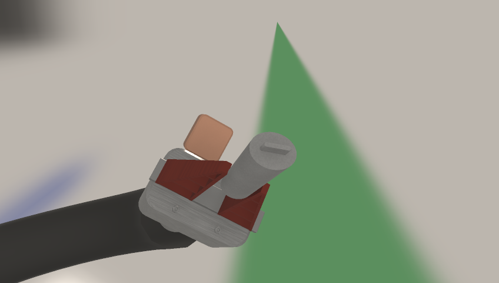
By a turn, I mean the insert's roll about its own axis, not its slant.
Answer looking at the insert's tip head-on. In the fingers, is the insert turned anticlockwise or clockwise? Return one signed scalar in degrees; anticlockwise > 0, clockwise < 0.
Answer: 18

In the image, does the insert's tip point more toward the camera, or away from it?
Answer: Toward

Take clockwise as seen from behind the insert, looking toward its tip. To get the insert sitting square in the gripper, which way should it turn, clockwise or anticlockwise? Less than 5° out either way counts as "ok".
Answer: Anticlockwise

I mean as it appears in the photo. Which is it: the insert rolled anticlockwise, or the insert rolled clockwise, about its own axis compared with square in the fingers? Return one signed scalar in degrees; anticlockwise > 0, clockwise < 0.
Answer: 18

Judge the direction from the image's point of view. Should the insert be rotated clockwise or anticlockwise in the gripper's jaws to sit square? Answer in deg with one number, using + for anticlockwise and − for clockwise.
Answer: -18
